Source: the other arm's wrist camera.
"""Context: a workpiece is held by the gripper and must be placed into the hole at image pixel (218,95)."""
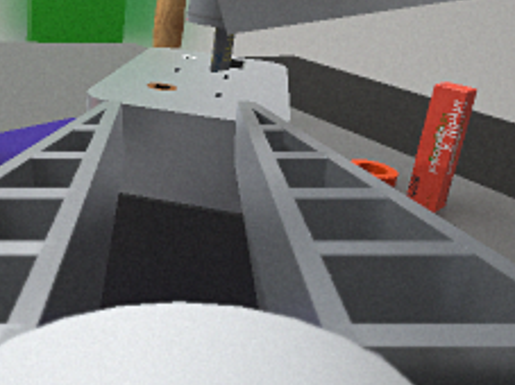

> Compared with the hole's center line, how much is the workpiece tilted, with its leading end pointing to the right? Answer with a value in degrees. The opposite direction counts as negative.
0

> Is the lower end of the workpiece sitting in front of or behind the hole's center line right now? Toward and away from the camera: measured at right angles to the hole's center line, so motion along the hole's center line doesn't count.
in front

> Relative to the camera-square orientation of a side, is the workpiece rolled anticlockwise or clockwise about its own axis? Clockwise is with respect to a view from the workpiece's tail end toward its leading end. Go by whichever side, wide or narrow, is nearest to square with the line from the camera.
clockwise

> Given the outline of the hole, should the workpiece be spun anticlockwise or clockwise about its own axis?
anticlockwise

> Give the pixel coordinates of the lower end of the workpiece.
(219, 70)

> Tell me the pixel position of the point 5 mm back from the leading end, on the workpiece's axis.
(222, 49)

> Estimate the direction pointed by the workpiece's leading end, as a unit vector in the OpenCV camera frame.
[-0.11, 0.95, 0.30]

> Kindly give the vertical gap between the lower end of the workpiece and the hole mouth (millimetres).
22.7

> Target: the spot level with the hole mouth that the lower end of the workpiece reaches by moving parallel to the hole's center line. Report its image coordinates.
(207, 159)
